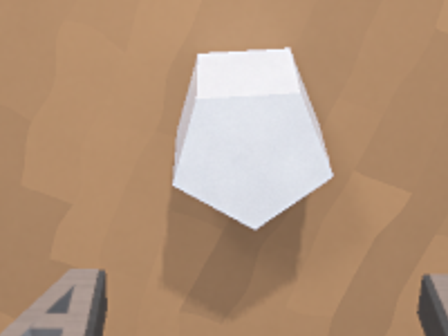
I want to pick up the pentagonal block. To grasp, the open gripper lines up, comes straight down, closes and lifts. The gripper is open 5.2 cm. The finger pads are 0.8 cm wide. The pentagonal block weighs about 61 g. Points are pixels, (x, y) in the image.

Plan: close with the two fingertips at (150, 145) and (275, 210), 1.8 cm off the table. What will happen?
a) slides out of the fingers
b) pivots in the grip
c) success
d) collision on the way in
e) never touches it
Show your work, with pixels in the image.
Way in: clear.
The fingers overlap it by 1.9 cm from their tips.
Width at the pads: 3.4 cm
Once gripped, the pads press on it about 20° from head-on.
Weight: about 61 g
Center of mass: (248, 131), 2.2 cm horizontally from the middle of where it's gripped
The pads can hold that.
Answer: c
